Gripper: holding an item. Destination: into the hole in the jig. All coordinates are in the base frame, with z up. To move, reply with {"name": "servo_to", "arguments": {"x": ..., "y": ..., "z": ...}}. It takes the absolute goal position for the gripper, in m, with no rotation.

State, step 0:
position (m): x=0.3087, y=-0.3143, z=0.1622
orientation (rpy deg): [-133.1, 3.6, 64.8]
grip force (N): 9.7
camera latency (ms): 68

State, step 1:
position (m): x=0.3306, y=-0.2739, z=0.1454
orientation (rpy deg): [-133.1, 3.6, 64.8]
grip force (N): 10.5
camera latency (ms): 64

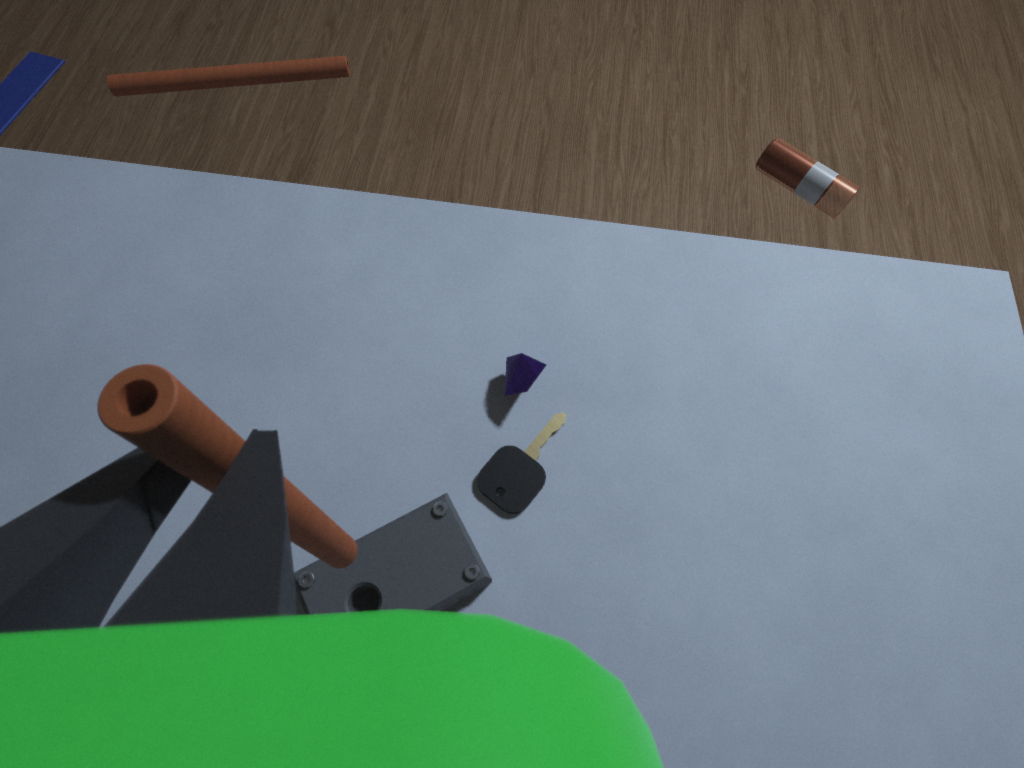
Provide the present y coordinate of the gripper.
-0.2739 m
